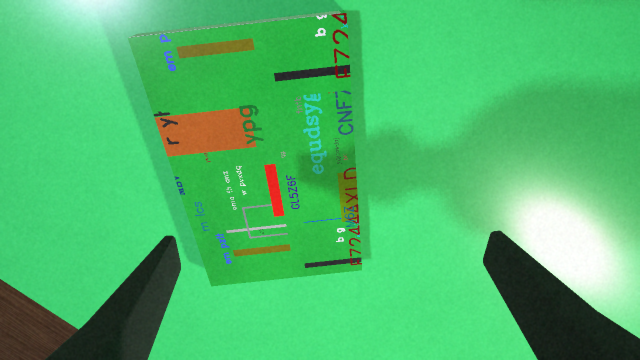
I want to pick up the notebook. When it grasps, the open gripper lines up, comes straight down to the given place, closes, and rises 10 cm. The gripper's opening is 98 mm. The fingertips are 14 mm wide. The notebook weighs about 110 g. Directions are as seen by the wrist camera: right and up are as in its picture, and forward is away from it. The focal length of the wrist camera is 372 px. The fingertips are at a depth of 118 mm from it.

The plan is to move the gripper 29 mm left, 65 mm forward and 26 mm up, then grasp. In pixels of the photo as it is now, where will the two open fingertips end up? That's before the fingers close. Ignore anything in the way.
(169, 171) and (369, 170)

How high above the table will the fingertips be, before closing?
6 mm

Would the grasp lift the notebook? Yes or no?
Yes

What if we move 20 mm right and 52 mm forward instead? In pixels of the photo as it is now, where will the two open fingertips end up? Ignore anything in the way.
(267, 229) and (480, 226)

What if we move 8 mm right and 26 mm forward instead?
(225, 238) and (477, 234)

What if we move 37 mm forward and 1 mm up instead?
(212, 231) and (447, 227)

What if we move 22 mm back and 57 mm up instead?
(145, 41) and (523, 44)

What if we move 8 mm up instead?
(178, 224) and (486, 220)

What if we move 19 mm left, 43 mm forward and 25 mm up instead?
(171, 174) and (399, 172)

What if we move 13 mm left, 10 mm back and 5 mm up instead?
(118, 240) and (456, 235)
